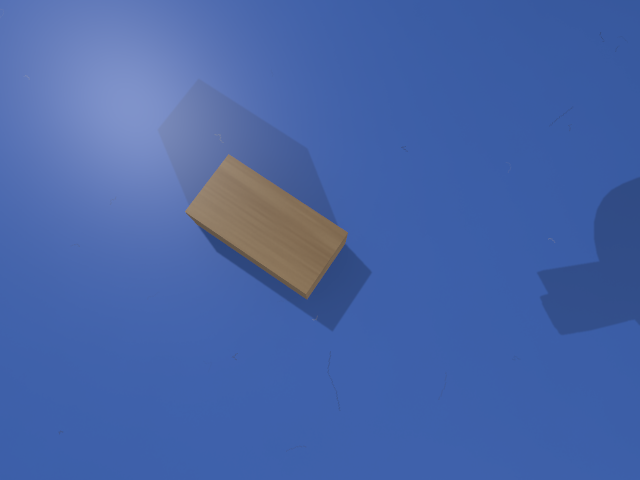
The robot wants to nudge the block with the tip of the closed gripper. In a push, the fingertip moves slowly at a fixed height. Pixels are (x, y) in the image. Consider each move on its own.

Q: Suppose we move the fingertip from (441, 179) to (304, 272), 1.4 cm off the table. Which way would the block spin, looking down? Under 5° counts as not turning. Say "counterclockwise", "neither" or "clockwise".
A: clockwise

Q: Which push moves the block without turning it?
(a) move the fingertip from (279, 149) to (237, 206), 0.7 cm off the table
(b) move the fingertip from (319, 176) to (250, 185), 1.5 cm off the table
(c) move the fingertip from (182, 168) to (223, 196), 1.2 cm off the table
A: (c)

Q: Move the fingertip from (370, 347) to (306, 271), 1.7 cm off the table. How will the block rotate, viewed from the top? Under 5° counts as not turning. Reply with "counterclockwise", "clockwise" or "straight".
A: straight
